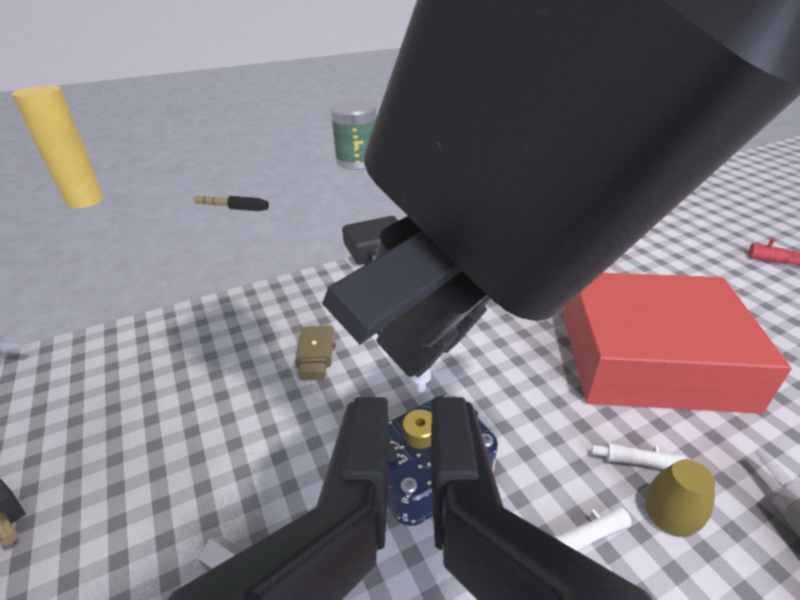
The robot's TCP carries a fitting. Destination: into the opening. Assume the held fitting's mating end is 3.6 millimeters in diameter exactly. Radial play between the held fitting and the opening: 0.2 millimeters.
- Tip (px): [420, 388]
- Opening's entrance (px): [420, 422]
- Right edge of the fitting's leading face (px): [425, 388]
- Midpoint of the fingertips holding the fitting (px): [417, 338]
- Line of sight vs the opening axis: 39 deg
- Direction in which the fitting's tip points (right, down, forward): [0.01, 0.80, 0.60]
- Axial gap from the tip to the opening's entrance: 18.5 mm
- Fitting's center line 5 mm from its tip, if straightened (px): [420, 378]
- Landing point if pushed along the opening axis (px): [420, 422]
